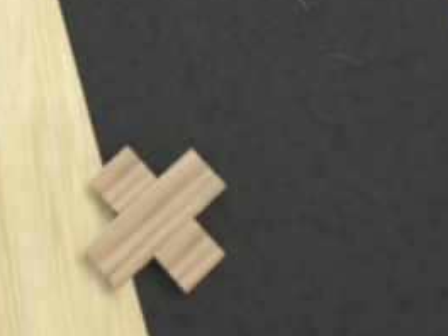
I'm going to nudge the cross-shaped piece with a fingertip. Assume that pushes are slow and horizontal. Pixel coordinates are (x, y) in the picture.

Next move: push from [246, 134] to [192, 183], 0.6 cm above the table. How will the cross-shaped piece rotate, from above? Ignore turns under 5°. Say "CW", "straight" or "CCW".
straight
